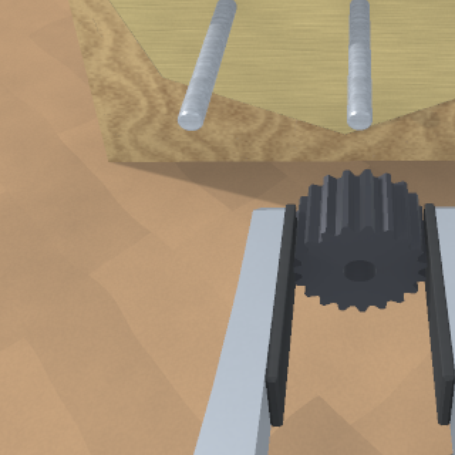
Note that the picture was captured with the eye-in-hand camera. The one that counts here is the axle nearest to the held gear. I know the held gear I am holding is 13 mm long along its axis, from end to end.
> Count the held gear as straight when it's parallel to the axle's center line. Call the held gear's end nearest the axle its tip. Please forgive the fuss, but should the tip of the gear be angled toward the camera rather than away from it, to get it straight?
No
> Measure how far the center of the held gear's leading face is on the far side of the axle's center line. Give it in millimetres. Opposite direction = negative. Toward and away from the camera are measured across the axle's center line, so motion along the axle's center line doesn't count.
0.1
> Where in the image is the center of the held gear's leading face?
[359, 213]
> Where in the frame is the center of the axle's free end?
[359, 121]
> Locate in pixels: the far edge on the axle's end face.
[359, 130]
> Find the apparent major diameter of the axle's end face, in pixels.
22
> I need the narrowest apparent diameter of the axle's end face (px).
17
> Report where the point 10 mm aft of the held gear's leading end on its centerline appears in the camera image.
[359, 255]
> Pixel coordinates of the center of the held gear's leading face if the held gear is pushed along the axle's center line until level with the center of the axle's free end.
[359, 122]
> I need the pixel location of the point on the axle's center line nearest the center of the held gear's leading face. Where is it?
[359, 212]
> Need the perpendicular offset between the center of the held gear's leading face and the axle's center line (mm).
0.1
